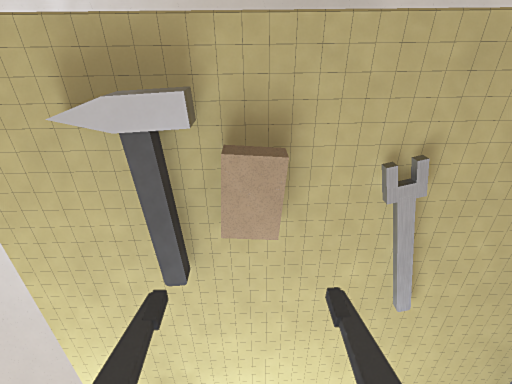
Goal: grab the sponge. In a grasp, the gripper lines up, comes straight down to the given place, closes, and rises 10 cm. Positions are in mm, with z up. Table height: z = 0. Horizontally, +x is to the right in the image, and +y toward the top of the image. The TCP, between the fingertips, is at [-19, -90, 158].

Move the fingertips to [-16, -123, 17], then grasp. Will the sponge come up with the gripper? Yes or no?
Yes

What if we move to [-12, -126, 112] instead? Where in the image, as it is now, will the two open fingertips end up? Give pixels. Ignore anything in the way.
[202, 278] and [313, 276]

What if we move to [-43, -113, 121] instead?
[150, 273] and [270, 272]
